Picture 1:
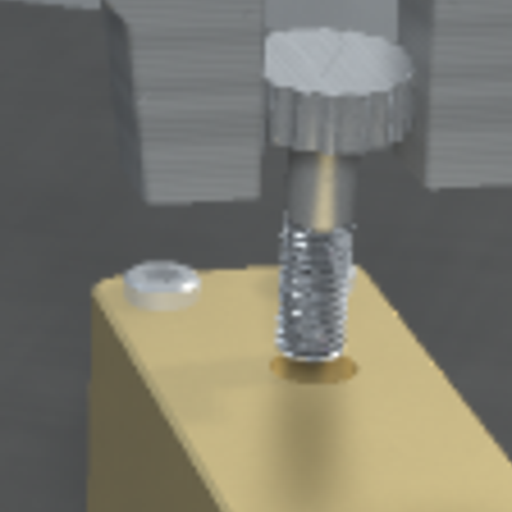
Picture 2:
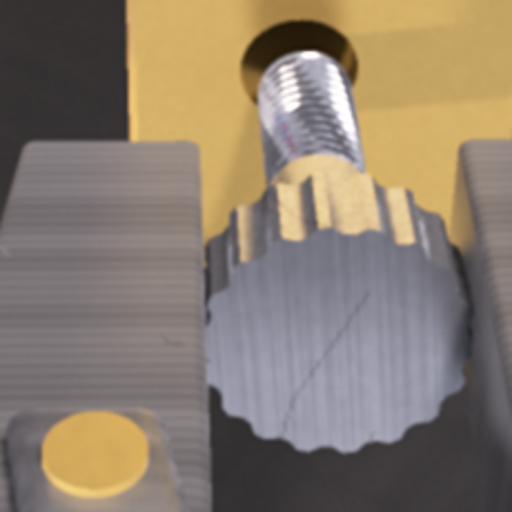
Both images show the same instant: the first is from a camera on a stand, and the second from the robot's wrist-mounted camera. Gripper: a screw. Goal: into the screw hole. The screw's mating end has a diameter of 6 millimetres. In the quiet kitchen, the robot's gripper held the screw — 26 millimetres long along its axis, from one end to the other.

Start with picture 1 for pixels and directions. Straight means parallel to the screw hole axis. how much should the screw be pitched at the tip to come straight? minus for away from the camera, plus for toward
+3.7°
